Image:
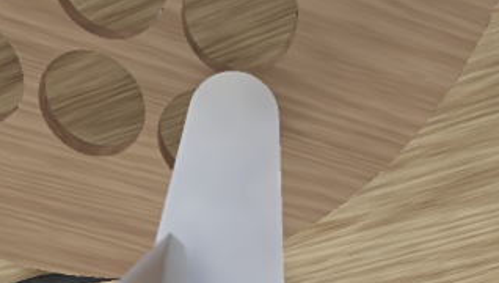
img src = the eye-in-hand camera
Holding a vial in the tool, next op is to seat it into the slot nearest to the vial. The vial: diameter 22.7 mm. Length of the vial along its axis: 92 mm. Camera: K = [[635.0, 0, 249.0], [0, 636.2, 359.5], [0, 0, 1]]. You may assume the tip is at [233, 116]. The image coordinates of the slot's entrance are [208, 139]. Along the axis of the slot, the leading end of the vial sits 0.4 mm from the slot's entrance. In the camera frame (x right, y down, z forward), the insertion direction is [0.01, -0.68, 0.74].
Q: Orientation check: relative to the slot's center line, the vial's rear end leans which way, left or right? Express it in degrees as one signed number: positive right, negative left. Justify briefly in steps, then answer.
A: Tip at [233, 116]
50 mm back along its center line: [223, 216]
If it were straight, that would be at [225, 218]
The difference has a component of 2.4 px left
At about 5.15 px/mm, that's 2.4 / 5.15 = 0.5 mm
Its rear end leans asin(0.5 / 50) = 1° that way, so its tip points right
Final answer: -1
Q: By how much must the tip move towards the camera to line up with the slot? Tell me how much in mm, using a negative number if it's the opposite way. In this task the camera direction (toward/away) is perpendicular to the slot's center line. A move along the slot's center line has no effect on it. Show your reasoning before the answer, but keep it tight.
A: Tip at [233, 116], slot at [208, 139]
Gap along the axis ≈ 0.4 mm
Pushed straight in, it lands at [233, 116]
Its miss has a component of 26.9 px towards the camera
Scale that way ≈ 3.82 px/mm
Offset = 26.9 / 3.82 = 7.0 mm
Final answer: -7.0
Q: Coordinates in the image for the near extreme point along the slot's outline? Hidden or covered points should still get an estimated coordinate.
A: [213, 87]
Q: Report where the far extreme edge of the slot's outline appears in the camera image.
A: [203, 186]
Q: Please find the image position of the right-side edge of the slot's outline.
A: [258, 147]
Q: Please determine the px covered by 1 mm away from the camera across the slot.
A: 3.7
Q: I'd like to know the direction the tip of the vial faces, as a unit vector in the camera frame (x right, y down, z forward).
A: [0.02, -0.67, 0.74]
